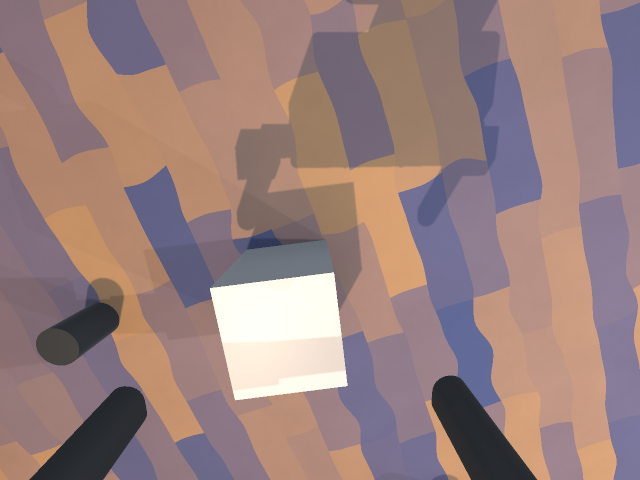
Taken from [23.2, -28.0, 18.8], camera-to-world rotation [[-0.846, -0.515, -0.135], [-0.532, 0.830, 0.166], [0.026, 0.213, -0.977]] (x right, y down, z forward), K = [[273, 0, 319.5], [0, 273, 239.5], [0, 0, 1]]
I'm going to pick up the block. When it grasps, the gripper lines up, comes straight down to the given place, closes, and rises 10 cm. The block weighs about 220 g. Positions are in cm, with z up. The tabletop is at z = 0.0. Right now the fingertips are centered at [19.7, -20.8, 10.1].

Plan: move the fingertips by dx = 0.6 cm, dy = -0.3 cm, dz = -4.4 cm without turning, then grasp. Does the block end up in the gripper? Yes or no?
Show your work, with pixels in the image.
Open fingertips: [188, 327] and [389, 322]
Their height above the table: 5.7 cm
Way in: clear.
The fingers overlap it by 1.4 cm from their tips.
Width at the pads: 5.7 cm
Once gripped, the pads press on it about 5° from head-on.
Weight: about 220 g
Center of mass: [288, 306], 0.1 cm horizontally from the middle of where it's gripped
The pads can hold that.
Answer: Yes

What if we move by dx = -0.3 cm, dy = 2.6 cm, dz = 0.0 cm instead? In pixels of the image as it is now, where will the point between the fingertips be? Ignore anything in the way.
[263, 450]

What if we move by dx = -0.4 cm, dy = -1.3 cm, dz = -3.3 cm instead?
[317, 329]

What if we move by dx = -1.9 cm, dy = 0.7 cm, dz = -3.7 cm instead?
[321, 369]

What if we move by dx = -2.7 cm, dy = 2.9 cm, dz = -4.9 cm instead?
[312, 391]
